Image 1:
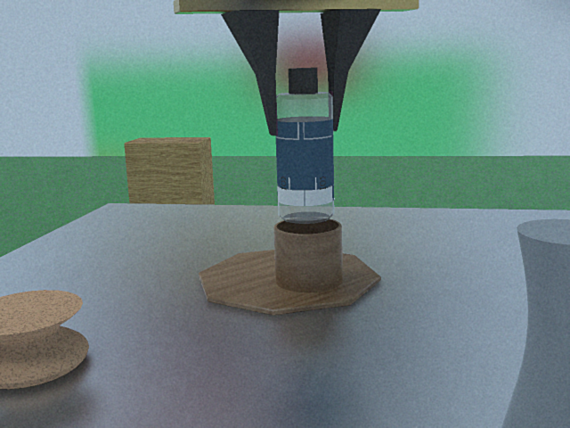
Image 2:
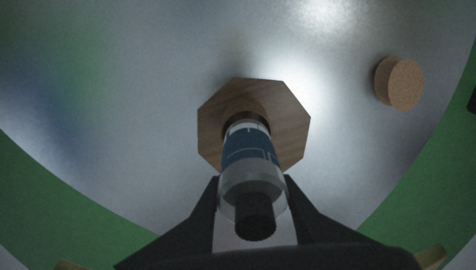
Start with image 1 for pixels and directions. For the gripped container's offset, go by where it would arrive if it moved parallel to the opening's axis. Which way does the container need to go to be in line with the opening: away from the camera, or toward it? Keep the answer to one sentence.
It needs to go toward the camera.

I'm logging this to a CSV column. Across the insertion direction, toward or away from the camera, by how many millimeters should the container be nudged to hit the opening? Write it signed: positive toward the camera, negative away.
1.3

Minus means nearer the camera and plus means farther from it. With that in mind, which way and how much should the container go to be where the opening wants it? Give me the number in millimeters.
-1.3 mm
